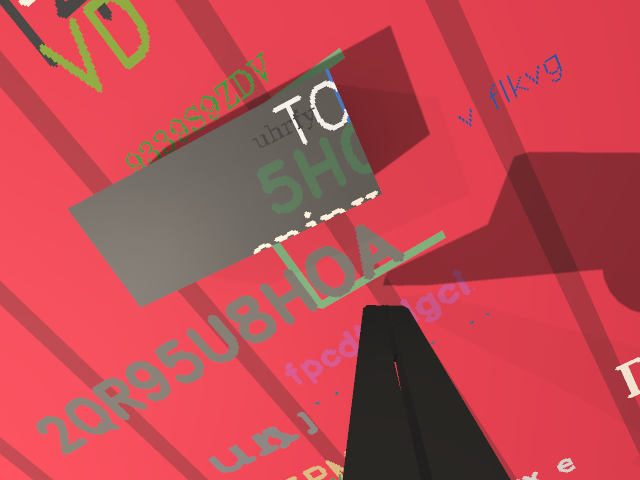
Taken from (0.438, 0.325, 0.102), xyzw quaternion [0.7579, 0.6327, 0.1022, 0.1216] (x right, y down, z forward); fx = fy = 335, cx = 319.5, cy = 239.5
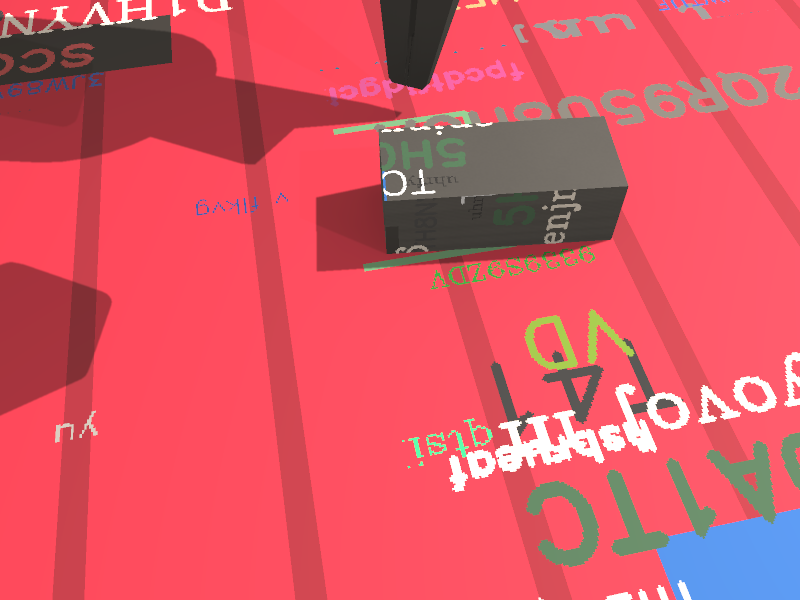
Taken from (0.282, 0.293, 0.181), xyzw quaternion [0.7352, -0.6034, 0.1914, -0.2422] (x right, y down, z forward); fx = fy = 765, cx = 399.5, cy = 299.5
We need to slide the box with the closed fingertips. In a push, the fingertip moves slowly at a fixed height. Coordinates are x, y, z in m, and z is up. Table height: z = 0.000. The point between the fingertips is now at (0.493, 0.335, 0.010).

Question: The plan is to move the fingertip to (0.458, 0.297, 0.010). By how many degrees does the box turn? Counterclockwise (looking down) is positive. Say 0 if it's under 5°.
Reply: -20

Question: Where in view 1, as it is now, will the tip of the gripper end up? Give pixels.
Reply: (234, 220)

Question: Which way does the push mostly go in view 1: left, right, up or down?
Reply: left

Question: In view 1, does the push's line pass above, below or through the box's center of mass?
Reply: Below it
